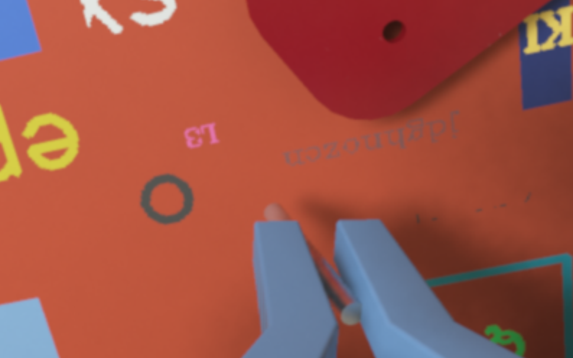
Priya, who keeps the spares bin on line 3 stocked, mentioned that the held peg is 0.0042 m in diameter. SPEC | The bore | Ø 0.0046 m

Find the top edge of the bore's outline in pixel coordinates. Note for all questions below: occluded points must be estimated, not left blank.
(395, 20)
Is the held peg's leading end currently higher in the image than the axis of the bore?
No
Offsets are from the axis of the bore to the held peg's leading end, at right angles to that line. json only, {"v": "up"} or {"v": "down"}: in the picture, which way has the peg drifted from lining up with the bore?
{"v": "down"}
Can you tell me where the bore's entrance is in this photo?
(394, 31)
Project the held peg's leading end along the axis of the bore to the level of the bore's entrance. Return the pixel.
(267, 194)
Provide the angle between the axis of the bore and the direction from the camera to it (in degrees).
24°
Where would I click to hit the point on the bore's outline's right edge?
(406, 31)
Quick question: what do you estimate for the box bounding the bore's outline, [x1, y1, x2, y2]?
[382, 20, 406, 43]
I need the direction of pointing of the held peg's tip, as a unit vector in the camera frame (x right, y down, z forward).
[-0.18, -0.35, 0.92]
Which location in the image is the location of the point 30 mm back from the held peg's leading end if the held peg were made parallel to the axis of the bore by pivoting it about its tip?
(302, 299)
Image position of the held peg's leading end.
(273, 212)
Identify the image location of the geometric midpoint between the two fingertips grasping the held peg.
(316, 242)
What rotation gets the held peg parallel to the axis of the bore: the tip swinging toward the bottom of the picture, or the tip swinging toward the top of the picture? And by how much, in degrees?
Up, 1°
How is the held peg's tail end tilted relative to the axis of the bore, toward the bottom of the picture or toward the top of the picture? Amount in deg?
Up, 1°
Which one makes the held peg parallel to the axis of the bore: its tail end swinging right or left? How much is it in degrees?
Left, 11°
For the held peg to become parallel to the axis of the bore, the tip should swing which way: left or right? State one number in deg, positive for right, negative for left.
11
